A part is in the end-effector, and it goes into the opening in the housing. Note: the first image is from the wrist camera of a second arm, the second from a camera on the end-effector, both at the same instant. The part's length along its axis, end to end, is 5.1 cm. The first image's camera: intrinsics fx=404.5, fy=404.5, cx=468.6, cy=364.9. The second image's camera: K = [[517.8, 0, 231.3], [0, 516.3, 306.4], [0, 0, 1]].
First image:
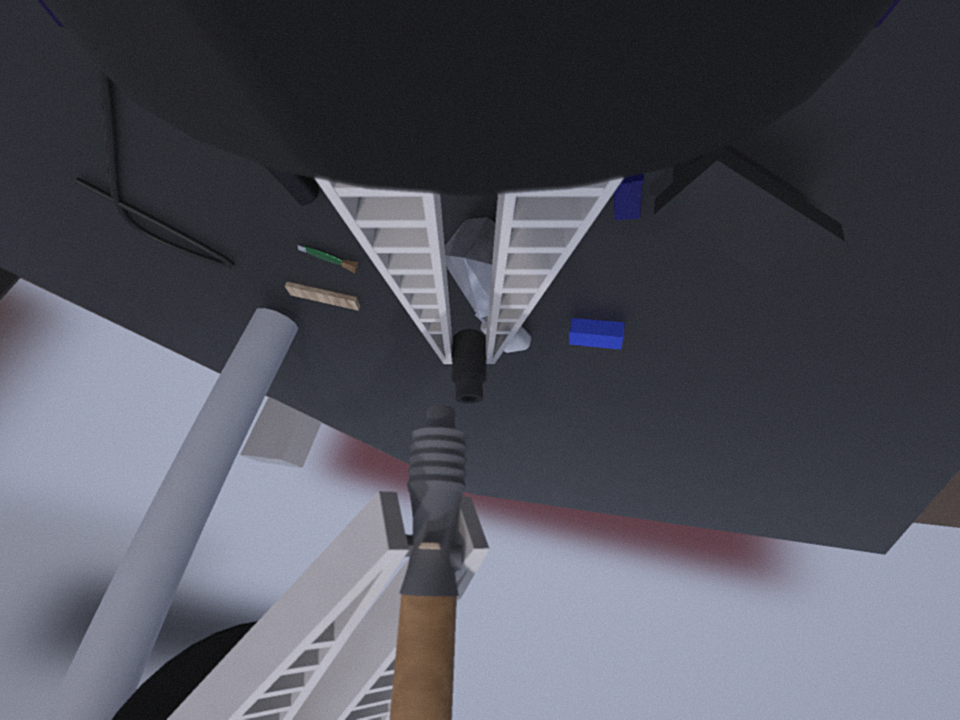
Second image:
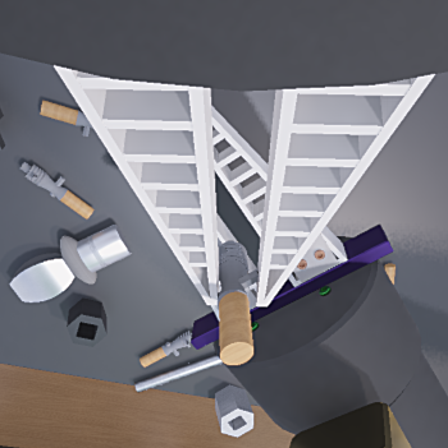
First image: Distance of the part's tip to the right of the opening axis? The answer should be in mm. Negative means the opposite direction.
-7
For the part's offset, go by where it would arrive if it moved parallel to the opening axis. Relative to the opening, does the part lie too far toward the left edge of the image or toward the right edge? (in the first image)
It lies too far toward the left edge.
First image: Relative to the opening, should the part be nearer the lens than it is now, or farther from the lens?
Farther
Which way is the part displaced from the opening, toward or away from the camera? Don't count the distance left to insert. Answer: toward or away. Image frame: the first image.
toward
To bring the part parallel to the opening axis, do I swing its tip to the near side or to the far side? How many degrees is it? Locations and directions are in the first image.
Near side, 1°
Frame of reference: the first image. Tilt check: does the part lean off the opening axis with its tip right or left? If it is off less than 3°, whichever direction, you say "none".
none
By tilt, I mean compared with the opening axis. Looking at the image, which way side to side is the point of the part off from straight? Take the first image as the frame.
Right
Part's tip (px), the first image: [441, 409]
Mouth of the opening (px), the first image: [469, 399]
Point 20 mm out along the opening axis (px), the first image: [469, 455]
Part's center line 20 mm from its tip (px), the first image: [433, 524]
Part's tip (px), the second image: [230, 247]
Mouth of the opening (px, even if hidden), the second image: [100, 59]
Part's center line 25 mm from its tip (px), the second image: [233, 292]
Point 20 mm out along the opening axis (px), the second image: [85, 76]
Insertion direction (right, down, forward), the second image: [0.01, -0.60, 0.80]
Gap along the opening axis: 26 mm
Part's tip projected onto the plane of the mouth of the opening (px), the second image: [230, 210]
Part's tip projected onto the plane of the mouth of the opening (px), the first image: [445, 294]
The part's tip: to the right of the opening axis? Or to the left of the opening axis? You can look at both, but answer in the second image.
Right
